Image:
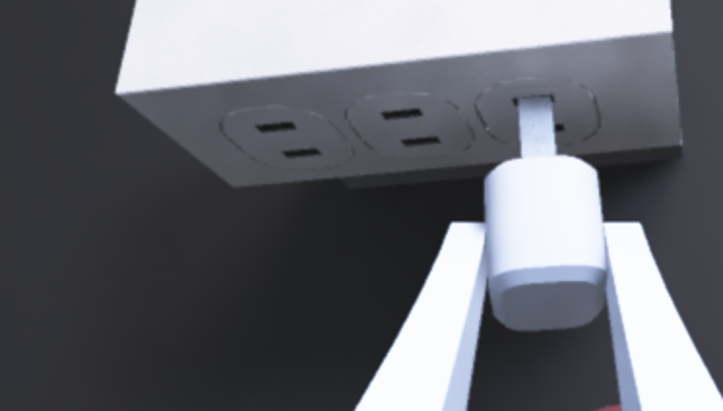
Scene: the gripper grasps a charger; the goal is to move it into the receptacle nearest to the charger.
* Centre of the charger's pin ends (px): [534, 114]
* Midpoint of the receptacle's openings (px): [539, 115]
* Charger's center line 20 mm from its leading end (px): [541, 204]
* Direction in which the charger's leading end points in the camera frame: [-0.07, -0.87, 0.49]
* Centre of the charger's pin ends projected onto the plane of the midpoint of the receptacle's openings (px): [534, 105]
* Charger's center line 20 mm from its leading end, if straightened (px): [536, 206]
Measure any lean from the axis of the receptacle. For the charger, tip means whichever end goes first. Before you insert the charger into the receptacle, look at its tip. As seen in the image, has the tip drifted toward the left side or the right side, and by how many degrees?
The left side, 3 degrees
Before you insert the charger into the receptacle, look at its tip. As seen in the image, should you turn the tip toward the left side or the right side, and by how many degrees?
The right side, 3 degrees
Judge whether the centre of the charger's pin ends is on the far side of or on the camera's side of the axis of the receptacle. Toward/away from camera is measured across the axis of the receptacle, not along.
Camera's side
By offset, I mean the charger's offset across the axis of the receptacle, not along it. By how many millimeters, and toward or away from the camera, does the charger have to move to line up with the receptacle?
4 mm away from the camera.
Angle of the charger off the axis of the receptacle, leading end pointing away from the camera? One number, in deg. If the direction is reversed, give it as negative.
3
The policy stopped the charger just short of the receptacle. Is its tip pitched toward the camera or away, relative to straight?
Its tip is pitched away from the camera.
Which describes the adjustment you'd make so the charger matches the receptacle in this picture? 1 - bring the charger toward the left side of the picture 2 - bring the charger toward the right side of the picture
2
